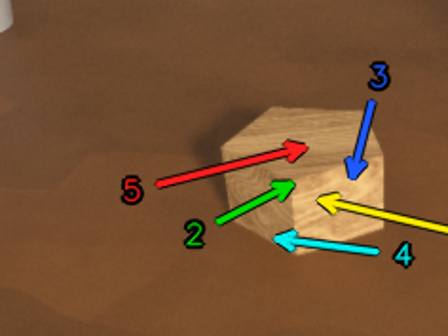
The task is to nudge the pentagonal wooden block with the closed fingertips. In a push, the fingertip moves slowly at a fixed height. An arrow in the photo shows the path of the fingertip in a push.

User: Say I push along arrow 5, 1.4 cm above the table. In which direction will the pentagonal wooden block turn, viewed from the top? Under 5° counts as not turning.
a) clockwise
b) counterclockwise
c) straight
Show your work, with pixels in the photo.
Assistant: The push goes from (158, 184) to (303, 147).
In the photo, it goes mostly right.
The center of mass is at (309, 175).
The push's line passes above the center of mass.
Pushing right, above the center of mass, turns it clockwise.
Answer: a
